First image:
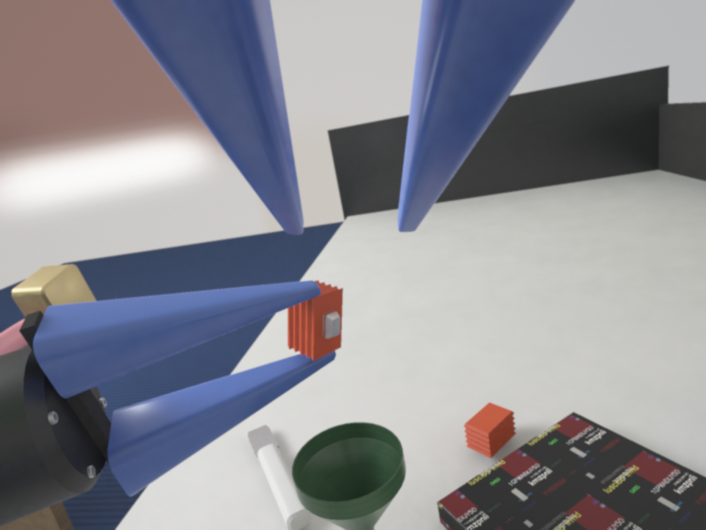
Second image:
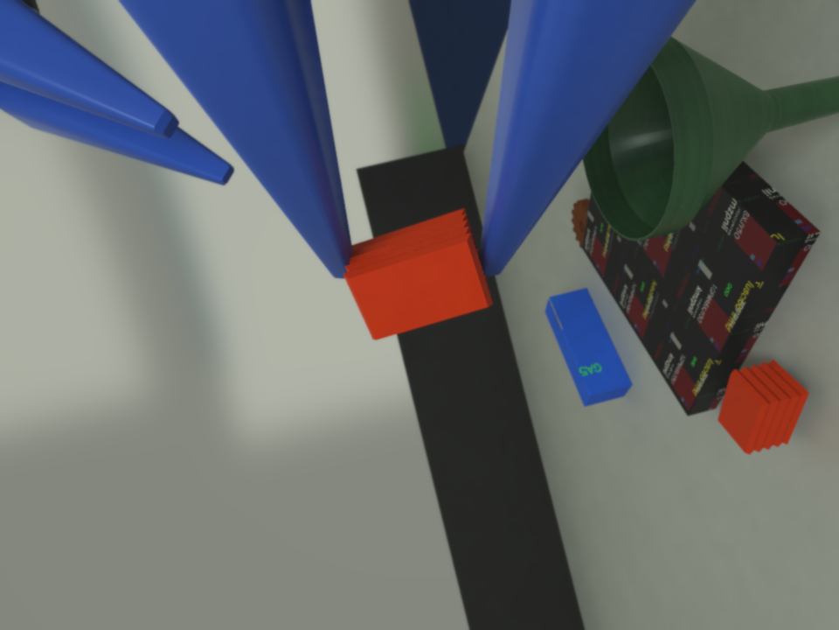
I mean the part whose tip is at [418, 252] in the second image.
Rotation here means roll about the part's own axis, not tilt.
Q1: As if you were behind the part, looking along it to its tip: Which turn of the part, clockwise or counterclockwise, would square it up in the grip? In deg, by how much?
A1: 18° clockwise

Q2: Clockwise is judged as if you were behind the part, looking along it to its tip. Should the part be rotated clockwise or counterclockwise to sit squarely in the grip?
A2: Clockwise

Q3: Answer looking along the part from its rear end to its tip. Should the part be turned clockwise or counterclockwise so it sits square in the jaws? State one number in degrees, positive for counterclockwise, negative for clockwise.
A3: -18

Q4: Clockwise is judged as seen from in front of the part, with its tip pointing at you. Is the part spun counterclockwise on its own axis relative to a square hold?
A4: No
